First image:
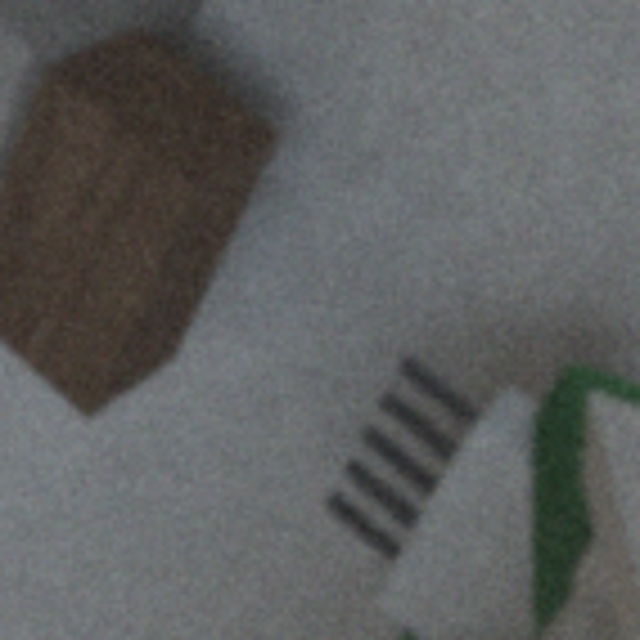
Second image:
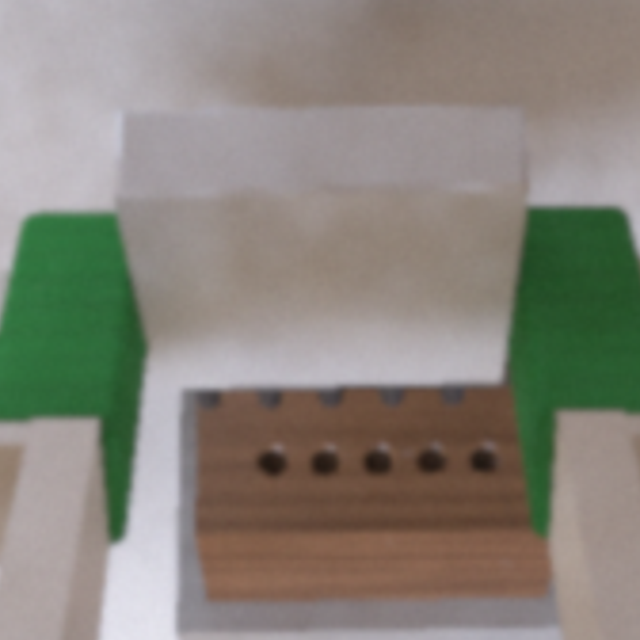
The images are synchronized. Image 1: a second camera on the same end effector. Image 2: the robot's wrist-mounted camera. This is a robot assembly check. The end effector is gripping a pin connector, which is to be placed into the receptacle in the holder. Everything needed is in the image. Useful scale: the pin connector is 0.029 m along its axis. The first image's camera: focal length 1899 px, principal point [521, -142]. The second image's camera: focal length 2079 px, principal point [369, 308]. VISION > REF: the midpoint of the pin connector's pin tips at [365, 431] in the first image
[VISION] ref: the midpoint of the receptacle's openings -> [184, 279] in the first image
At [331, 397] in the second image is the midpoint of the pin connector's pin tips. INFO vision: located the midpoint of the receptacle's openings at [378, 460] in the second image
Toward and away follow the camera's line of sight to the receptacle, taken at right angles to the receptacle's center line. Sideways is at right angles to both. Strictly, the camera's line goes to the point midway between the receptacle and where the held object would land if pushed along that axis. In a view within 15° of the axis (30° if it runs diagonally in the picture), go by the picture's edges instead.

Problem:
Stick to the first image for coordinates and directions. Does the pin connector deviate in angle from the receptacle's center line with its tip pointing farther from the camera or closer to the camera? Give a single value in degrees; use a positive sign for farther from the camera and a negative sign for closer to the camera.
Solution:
1

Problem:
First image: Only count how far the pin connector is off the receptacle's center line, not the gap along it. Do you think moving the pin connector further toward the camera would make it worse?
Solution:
Yes

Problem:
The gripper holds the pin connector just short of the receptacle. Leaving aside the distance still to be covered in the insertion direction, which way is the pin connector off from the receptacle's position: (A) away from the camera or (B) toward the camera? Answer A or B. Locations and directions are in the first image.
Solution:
B
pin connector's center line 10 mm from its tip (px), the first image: [477, 524]
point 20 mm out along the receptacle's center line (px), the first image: [388, 451]
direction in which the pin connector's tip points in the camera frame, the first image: [-0.78, -0.54, 0.30]
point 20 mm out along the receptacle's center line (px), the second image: [384, 335]
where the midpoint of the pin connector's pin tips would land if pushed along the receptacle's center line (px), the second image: [332, 507]
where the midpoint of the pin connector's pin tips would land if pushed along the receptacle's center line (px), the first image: [170, 267]

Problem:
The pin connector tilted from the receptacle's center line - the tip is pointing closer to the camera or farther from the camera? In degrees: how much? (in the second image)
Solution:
0 degrees

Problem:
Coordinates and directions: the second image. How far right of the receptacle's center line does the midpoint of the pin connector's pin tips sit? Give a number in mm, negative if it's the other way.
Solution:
-3

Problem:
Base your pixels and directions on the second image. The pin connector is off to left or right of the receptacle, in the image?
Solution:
Left
